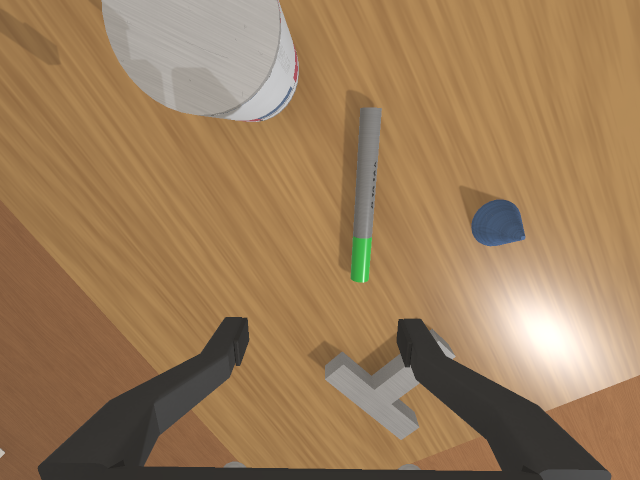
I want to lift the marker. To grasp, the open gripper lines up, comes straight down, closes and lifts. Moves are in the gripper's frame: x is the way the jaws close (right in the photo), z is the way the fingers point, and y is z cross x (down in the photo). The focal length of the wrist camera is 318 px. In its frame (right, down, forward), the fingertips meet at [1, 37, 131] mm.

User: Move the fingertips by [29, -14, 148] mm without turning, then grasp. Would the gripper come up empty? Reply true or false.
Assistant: false

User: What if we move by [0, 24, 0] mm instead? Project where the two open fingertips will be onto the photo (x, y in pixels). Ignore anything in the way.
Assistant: [252, 375] and [392, 377]

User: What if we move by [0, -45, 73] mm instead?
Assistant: [271, 189] and [376, 190]
